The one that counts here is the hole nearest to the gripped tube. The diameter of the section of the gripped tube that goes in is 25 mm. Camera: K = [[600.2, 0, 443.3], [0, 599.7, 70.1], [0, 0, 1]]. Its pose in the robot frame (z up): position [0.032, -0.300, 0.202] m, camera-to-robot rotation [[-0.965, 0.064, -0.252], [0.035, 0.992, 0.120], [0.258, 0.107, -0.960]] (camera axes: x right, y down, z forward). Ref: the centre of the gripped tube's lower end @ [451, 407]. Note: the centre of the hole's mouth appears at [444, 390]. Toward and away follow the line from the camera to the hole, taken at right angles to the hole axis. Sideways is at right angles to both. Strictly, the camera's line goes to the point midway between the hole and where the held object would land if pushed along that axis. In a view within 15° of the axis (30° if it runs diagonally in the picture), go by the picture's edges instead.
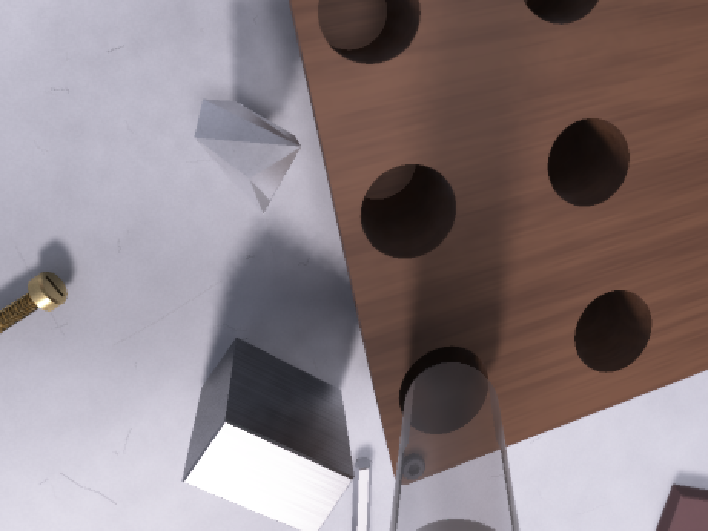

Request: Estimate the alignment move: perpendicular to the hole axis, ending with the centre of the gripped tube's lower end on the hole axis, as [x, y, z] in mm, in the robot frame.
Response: [-0.1, 0.0, 0.0]

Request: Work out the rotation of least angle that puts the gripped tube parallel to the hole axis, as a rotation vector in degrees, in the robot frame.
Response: [-7, -15, 0]

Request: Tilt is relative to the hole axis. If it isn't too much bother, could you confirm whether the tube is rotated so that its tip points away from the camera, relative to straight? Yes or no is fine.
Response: Yes

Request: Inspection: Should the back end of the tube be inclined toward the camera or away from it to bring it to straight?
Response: The back end should be inclined 11.4° away from the camera.

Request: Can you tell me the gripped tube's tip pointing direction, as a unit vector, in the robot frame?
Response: [-0.25, 0.12, -0.96]

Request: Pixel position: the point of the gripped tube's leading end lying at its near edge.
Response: [436, 367]

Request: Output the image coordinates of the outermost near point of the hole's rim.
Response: [428, 352]

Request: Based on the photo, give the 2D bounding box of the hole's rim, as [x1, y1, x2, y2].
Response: [399, 346, 488, 434]

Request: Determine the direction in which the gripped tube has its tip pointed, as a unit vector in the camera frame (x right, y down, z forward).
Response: [0.00, 0.00, 1.00]

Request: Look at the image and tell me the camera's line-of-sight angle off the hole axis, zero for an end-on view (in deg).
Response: 37.2

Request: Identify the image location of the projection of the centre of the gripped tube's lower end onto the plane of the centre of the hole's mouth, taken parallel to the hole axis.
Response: [444, 390]

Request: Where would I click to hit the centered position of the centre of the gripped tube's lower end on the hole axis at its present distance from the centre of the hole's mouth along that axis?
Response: [451, 407]
